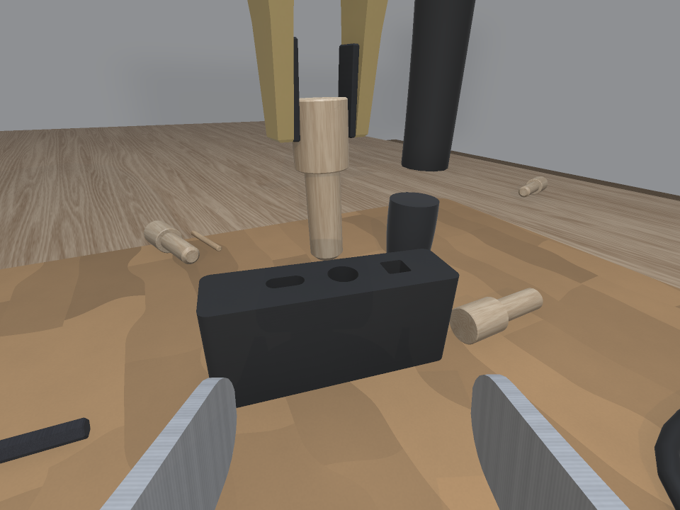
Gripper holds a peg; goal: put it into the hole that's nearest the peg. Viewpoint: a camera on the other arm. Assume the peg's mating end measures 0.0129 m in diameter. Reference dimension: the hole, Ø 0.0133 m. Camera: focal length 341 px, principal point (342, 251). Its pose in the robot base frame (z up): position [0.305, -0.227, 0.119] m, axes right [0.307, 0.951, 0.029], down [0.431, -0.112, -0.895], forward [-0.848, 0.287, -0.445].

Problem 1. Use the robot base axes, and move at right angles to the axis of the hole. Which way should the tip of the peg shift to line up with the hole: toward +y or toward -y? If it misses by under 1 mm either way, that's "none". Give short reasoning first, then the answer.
Move to the right ≈ 6.8 mm, along [0.30, 0.95, 0.00]
Move further from the camera ≈ 3.0 mm, along [-0.95, 0.30, 0.00]
y: 6.8 × 0.95 + 3.0 × 0.3 = 7.4 mm
So: +y

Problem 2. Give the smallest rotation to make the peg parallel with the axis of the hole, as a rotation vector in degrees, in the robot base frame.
[-3, 1, 0]

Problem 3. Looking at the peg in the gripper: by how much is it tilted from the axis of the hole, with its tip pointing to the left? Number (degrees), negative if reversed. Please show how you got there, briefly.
Tip at (326, 255)
50 mm back along its center line: (319, 123)
If it were straight, that would be at (328, 123)
The difference has a component of 8.9 px to the left
At about 2.96 px/mm, that's 8.9 / 2.96 = 3.0 mm
Its rear end leans asin(3.0 / 50) = 3° that way, so its tip points to the right
So: -3

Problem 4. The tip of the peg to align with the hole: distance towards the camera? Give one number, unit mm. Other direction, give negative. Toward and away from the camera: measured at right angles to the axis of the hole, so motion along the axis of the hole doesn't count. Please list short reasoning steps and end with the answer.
Tip at (326, 255), hole at (342, 273)
Gap along the axis ≈ 10.1 mm
Pushed straight in, it lands at (326, 277)
Its miss has a component of 3.6 px nearer to the camera
Scale that way ≈ 1.21 px/mm
Offset = 3.6 / 1.21 = 3.0 mm
So: -3.0

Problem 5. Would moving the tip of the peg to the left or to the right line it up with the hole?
right

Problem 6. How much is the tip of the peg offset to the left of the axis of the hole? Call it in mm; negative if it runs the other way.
6.8

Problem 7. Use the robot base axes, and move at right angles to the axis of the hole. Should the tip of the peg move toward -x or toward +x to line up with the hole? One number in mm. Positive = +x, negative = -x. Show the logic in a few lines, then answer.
Move to the right ≈ 6.8 mm, along [0.30, 0.95, 0.00]
Move further from the camera ≈ 3.0 mm, along [-0.95, 0.30, 0.00]
x: 6.8 × 0.3 + 3.0 × -0.95 = -0.8 mm
So: -0.8
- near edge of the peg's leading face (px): (326, 260)
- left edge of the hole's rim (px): (327, 273)
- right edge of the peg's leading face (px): (337, 255)
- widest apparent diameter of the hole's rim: 31 px
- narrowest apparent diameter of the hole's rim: 16 px
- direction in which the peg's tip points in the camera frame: [0.03, 0.90, 0.44]
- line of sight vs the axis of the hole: 60 deg
